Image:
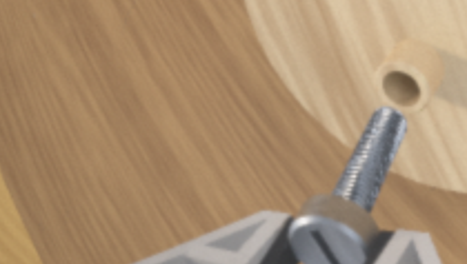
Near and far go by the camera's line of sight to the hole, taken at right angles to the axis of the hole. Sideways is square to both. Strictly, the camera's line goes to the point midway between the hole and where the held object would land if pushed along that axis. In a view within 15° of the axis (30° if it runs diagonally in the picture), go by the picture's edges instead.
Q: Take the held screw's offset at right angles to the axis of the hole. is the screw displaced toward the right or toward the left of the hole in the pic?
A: toward the right

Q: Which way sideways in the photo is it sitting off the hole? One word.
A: right

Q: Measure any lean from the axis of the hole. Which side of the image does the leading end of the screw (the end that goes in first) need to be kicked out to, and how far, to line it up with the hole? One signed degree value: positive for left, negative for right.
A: -4°

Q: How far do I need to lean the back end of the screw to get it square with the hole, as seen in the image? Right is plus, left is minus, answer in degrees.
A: -4°

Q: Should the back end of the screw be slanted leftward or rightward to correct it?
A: It should be slanted leftward.
